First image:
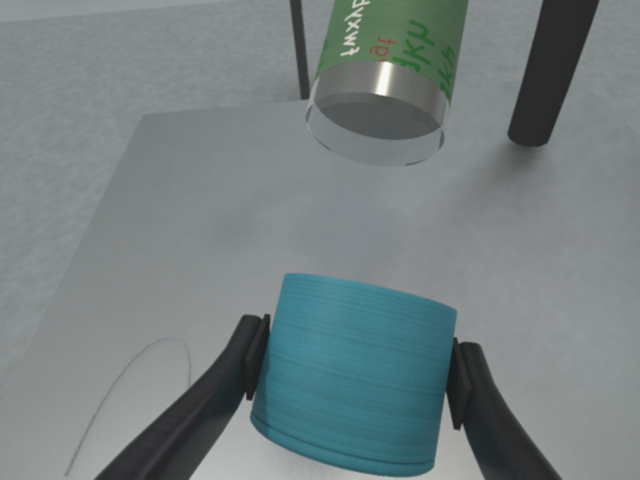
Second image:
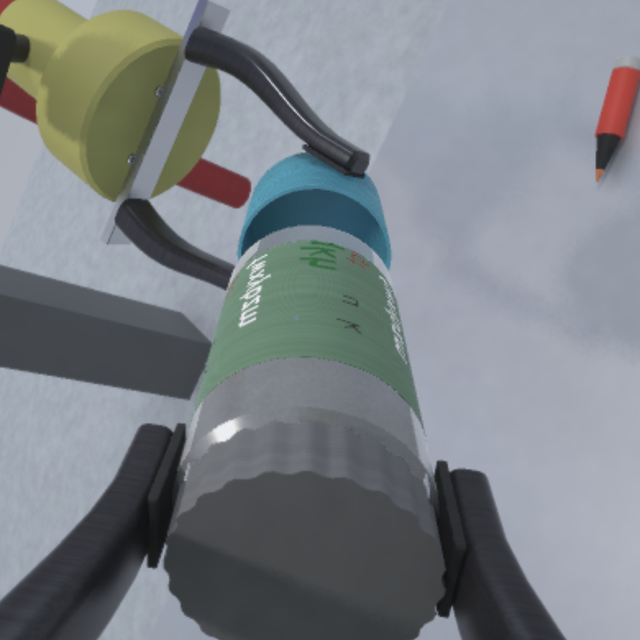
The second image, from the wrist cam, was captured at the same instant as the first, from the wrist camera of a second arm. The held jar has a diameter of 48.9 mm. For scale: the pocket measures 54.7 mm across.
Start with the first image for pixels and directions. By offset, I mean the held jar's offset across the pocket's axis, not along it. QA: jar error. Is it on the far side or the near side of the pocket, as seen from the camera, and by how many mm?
Near side, 5.4 mm
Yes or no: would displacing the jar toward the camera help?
No
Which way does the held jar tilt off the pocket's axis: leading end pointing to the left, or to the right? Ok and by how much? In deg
0.0 deg
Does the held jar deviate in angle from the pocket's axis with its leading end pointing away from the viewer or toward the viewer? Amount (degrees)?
0.0 deg
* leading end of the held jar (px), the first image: (371, 138)
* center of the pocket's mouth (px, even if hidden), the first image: (368, 294)
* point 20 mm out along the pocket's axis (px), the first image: (379, 237)
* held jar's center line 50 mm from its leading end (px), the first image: (397, 19)
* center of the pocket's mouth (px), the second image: (313, 258)
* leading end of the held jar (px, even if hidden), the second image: (309, 299)
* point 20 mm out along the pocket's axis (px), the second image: (312, 282)
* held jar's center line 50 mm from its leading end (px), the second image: (306, 401)
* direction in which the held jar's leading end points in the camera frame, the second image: [0.11, -0.44, 0.89]
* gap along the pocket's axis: 53.1 mm
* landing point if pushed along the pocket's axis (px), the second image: (312, 231)
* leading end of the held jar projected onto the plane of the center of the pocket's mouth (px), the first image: (339, 286)
